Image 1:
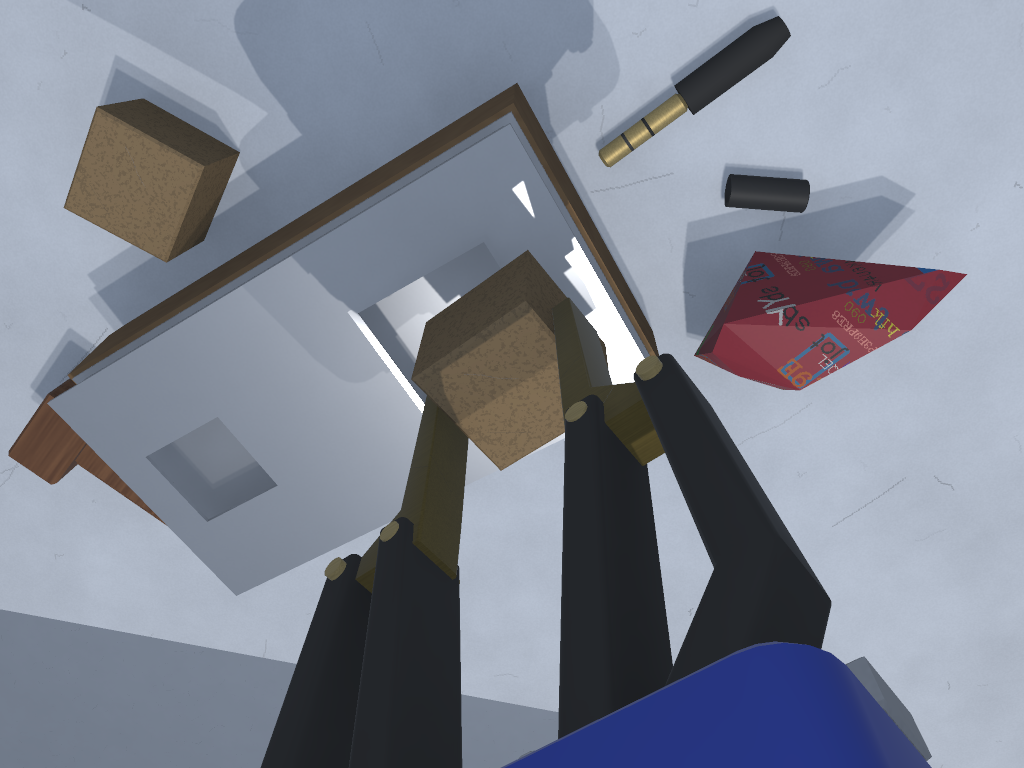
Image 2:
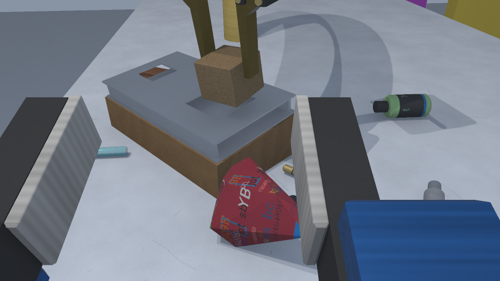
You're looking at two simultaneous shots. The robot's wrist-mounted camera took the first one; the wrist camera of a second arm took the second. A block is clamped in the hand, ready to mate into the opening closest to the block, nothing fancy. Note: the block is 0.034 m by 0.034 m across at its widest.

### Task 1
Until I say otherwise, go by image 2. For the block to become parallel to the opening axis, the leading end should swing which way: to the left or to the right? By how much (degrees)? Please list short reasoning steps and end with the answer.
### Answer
Leading end at [233, 93]
30 mm back along its center line: [226, 56]
If it were straight, that would be at [229, 55]
The difference has a component of 2.7 px to the left
At about 1.4 px/mm, that's 2.7 / 1.4 = 1.9 mm
Its rear end leans asin(1.9 / 30) = 4° that way, so its leading end points to the right
So: 4° left
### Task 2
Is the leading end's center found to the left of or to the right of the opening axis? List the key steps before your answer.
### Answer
Leading end at [233, 93], opening at [220, 100]
Gap along the axis ≈ 12.8 mm
Pushed straight in, it lands at [234, 107]
Its miss has a component of 13.5 px to the right
Scale that way ≈ 1.25 px/mm
Offset = 13.5 / 1.25 = 10.8 mm
So: right
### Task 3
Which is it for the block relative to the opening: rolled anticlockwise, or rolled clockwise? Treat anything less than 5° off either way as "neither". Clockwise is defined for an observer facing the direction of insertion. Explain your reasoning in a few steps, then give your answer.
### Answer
Across its leading end, its midline runs from [217, 89] to [250, 97]
Matched to the opening, that would run from [219, 88] to [248, 98]
So it's rolled about 7° anticlockwise
So: anticlockwise
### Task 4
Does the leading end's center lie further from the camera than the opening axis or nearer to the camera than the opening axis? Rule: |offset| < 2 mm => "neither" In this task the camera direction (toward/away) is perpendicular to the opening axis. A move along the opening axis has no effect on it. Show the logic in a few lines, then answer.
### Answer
Image 2: leading end at [233, 93], opening at [220, 100]
Image 1: leading end at [516, 331], opening at [459, 338]
Let g be the gap along the axis, d the offset away from image 2's camera, and s the offset to the right in image 2
s ≈ 10.8 mm
In image 2 it looks 4.0 mm out along the axis: 0.88 g + 0.48 d - 0.01 s = 4.0
In image 1 it looks 14.5 mm across the axis (right is positive): -1.0 d - 0.03 s = 14.5
Solving: g = 12.8 mm, d = -14.8 mm
So: nearer
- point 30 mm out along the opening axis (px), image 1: [450, 389]
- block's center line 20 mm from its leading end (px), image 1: [513, 370]
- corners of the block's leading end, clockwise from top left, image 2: [203, 98], [230, 80], [262, 87], [236, 107]
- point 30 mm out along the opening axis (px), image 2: [215, 65]
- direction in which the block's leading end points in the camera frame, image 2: [0.13, 0.81, 0.58]
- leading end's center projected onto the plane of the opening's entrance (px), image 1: [516, 312]
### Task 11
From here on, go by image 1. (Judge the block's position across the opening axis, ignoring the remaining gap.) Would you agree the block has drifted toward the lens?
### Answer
Yes
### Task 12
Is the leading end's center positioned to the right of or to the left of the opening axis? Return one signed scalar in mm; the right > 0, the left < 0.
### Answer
15.3
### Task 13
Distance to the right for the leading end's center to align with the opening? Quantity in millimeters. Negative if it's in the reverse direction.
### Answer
-15.3
